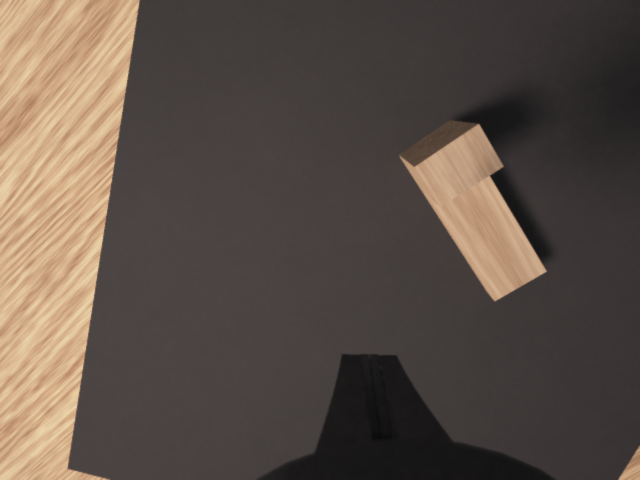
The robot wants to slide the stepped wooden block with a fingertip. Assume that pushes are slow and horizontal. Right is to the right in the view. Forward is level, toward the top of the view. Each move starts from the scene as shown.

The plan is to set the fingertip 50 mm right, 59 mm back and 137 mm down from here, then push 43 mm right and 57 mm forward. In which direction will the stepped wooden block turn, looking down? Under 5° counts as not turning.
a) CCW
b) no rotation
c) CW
a

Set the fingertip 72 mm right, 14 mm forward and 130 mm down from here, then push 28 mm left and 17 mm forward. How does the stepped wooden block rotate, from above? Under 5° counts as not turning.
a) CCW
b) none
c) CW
b

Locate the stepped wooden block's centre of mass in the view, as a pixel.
[465, 196]

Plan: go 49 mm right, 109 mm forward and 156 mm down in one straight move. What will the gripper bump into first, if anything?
The table

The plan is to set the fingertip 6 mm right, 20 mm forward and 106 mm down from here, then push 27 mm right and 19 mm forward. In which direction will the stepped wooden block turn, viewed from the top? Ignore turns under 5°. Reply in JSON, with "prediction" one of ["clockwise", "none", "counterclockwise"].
{"prediction": "clockwise"}

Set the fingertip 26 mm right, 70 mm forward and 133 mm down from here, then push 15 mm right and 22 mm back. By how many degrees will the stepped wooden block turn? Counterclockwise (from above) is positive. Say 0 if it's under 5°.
0
